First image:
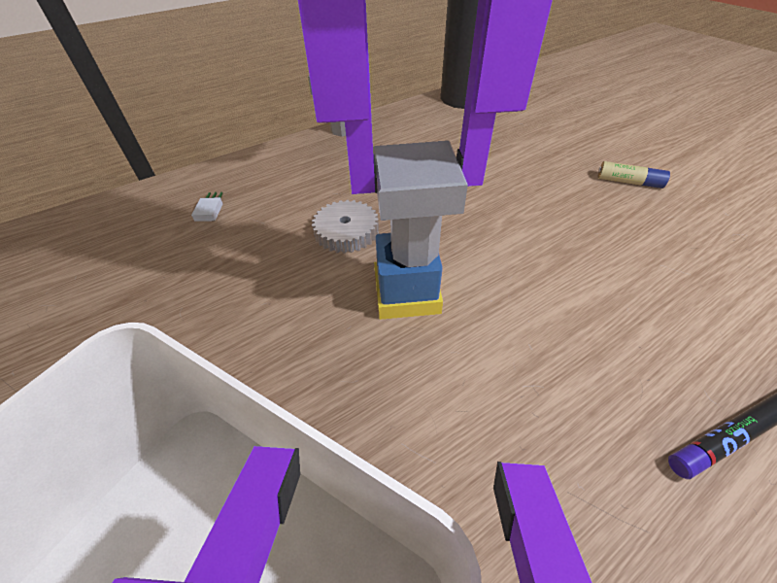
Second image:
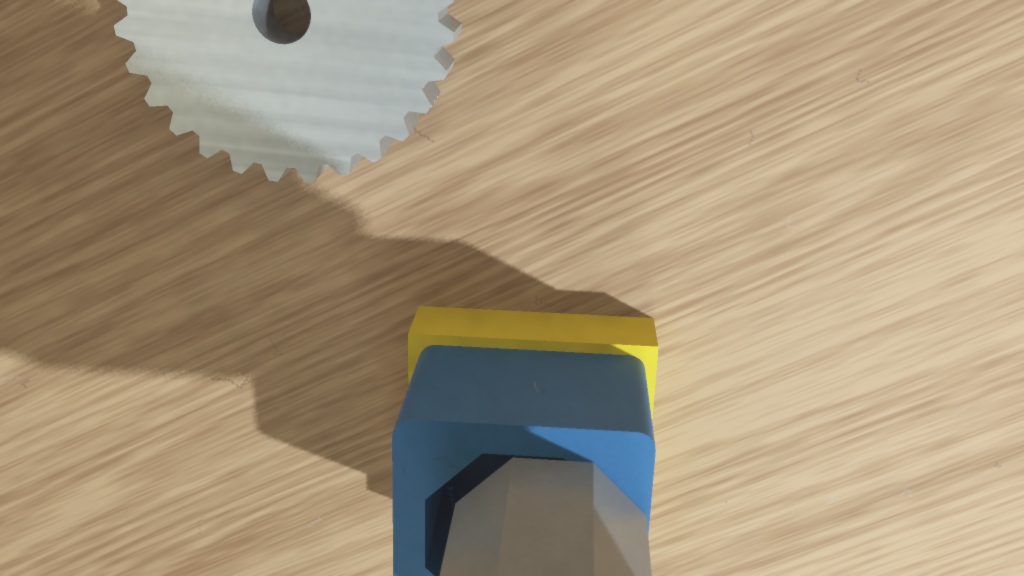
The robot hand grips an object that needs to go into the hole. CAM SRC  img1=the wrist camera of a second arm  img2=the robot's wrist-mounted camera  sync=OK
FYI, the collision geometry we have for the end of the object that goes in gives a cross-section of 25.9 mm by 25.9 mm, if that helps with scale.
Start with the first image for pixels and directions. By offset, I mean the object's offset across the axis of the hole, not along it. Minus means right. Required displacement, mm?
4.0 mm
